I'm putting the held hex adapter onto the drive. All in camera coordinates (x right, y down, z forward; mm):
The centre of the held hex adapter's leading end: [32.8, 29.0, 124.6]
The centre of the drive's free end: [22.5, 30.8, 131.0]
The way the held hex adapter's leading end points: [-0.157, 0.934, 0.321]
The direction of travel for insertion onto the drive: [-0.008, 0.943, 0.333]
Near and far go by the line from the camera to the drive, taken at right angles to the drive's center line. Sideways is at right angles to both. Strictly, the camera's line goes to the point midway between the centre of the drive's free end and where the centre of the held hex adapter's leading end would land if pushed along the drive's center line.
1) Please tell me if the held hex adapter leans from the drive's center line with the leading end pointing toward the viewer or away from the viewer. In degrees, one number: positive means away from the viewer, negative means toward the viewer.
-3
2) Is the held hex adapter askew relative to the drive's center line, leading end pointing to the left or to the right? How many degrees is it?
8 deg left
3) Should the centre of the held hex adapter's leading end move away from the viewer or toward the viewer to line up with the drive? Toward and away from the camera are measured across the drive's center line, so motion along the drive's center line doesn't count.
away
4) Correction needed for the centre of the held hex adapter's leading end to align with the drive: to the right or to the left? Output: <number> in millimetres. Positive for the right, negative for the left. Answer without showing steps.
-11.3
